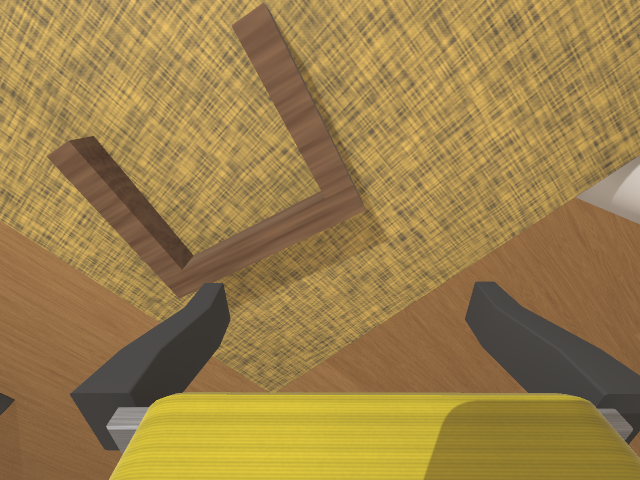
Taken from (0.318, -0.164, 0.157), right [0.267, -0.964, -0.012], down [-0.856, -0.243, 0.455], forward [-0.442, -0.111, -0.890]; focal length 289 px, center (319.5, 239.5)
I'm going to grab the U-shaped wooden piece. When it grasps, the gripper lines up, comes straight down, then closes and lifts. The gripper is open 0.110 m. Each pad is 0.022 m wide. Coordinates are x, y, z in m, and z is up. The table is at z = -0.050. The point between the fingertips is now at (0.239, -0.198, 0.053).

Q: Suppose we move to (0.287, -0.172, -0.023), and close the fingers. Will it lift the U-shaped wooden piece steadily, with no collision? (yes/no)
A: no

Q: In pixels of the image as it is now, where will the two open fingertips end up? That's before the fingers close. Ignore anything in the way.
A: (231, 153) and (413, 150)
